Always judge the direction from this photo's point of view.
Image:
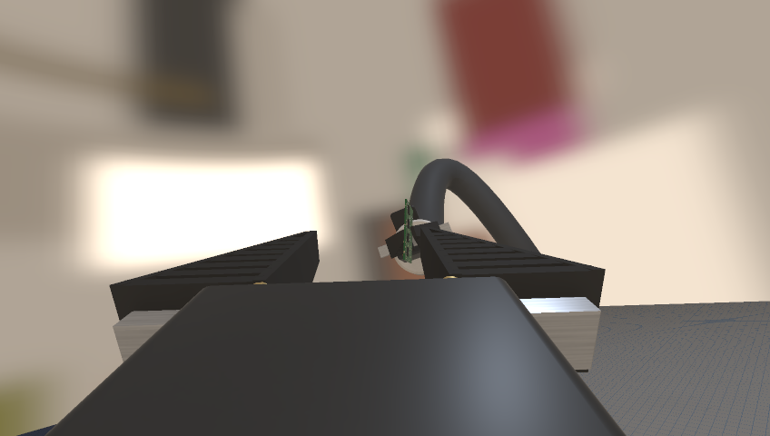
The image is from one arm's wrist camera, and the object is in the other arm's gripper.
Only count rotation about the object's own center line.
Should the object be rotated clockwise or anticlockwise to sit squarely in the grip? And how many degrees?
anticlockwise, 21°
